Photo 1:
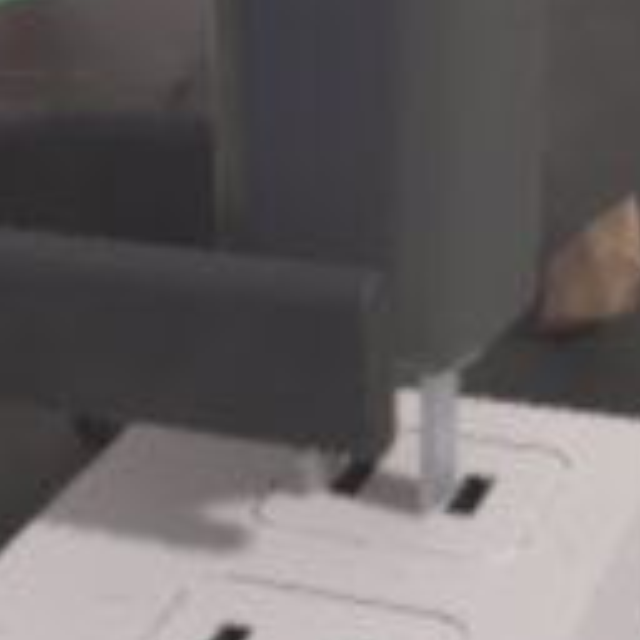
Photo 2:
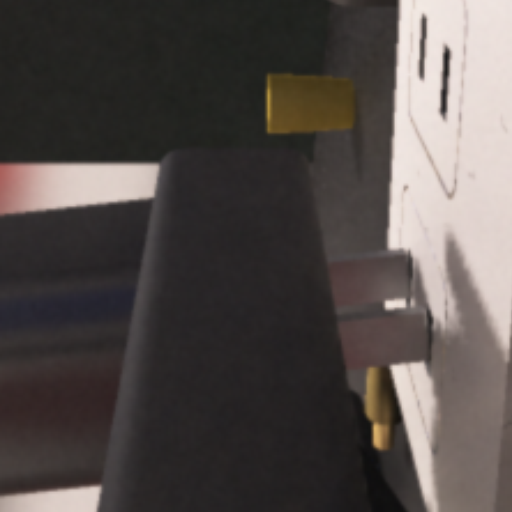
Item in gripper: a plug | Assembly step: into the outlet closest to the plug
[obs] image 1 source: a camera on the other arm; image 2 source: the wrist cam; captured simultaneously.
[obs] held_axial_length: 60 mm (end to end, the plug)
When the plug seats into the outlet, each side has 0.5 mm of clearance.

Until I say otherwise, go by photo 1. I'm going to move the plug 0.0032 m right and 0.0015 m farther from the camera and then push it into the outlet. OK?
Not yet. Tilt the plug's tail end 4° left and 6° closer to the camera, pivoting on its tip. Then make that move, and slide it straight in.
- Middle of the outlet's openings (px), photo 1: [410, 485]
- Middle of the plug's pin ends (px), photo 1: [380, 490]
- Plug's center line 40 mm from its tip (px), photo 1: [379, 100]
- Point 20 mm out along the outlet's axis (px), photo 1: [400, 308]
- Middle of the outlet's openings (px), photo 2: [418, 309]
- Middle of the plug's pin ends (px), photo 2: [418, 301]
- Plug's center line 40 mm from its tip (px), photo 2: [83, 338]
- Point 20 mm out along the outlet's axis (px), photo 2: [254, 311]
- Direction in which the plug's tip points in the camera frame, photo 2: [0.99, -0.11, -0.01]
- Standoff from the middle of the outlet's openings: 0.0006 m
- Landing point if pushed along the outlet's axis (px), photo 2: [423, 301]
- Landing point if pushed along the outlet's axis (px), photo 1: [380, 495]
